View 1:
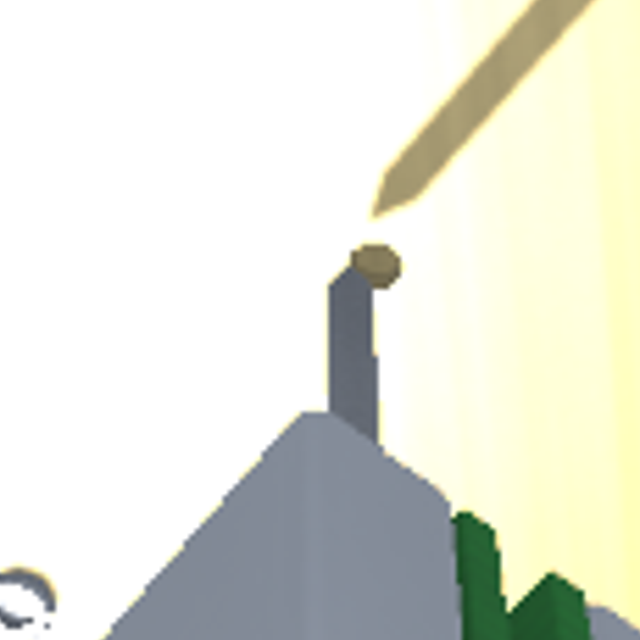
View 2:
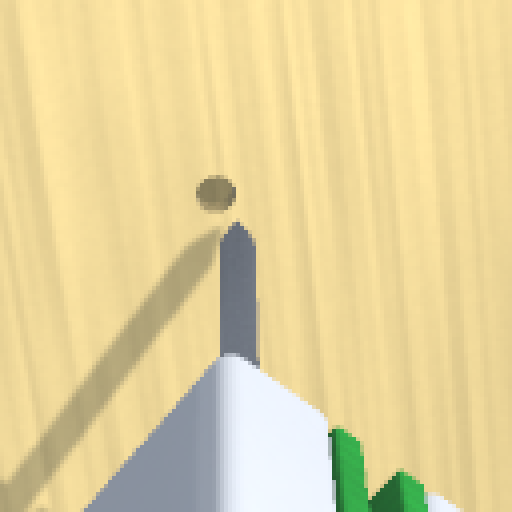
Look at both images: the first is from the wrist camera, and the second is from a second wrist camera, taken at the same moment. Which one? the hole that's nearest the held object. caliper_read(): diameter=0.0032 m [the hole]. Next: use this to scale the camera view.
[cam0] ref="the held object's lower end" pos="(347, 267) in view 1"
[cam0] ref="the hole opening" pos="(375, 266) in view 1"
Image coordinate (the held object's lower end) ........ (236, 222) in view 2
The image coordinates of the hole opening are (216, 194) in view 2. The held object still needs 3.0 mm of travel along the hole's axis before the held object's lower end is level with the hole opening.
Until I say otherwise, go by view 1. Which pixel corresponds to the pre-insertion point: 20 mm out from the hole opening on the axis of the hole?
(343, 443)
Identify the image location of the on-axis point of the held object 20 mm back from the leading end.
(354, 417)
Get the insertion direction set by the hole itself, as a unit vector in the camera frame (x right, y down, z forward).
[0.10, -0.63, 0.77]
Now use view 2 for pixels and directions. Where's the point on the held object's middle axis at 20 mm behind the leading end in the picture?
(239, 345)
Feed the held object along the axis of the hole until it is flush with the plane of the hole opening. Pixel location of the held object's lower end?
(232, 209)
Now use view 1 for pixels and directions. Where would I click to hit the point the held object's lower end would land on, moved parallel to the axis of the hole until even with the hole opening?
(352, 243)
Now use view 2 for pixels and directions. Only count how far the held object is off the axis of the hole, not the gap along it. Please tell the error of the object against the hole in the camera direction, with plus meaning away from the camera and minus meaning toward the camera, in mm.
+1.7 mm
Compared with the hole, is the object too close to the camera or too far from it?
Too far
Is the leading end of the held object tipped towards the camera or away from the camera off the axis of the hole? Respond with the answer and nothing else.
Towards
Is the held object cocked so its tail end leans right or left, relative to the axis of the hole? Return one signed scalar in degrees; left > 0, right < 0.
7
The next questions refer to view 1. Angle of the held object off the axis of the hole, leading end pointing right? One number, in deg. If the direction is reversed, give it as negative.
-5
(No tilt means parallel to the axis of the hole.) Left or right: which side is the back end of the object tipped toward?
Right
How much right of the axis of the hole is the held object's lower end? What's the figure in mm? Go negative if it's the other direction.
-1.5
